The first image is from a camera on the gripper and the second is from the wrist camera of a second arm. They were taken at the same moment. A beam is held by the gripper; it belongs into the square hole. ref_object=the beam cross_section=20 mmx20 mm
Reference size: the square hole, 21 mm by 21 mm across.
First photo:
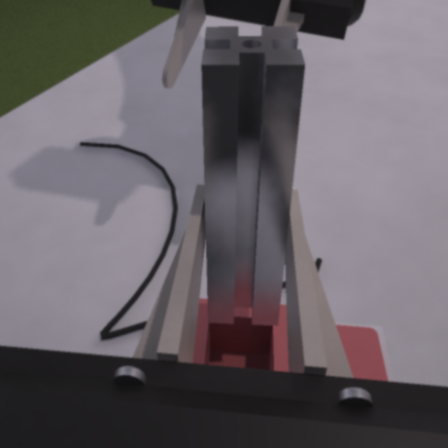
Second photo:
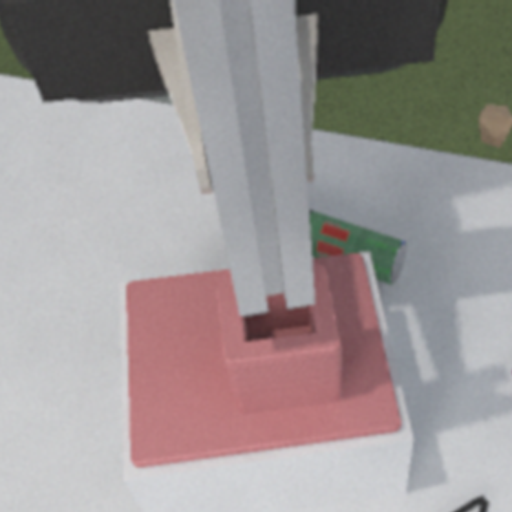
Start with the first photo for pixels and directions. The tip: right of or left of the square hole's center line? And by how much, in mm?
0.3 mm right

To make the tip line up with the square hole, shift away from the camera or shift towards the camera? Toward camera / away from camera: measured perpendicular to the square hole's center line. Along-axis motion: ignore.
Towards

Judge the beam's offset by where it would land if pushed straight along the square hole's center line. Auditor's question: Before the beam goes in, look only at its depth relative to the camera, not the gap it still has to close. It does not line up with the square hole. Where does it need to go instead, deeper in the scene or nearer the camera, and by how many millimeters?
Nearer the camera, 5.9 mm

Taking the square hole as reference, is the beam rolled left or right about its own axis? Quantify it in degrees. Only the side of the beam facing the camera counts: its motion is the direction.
2.6 degrees right

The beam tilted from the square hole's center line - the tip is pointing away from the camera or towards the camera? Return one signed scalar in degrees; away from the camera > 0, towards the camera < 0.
0.0

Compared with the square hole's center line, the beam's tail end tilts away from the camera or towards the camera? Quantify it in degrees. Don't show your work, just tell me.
0.0 degrees

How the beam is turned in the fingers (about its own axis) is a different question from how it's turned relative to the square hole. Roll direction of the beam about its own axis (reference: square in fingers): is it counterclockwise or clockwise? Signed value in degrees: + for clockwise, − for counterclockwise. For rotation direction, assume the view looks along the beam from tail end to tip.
-2.6

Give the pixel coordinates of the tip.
[242, 295]

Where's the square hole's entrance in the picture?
[239, 345]

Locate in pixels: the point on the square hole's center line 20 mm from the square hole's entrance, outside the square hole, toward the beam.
[241, 305]

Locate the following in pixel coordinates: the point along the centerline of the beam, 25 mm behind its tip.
[244, 236]

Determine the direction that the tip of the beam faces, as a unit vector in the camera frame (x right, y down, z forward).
[0.03, 0.83, 0.55]

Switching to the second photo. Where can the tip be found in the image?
[271, 282]

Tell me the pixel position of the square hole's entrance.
[276, 310]

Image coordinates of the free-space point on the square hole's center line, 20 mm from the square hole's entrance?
[268, 256]

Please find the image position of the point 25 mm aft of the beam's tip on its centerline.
[260, 201]

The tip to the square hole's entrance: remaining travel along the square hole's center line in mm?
16.9 mm

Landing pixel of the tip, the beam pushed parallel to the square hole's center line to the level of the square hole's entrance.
[278, 325]

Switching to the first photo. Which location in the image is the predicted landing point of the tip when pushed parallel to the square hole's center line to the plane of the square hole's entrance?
[241, 329]
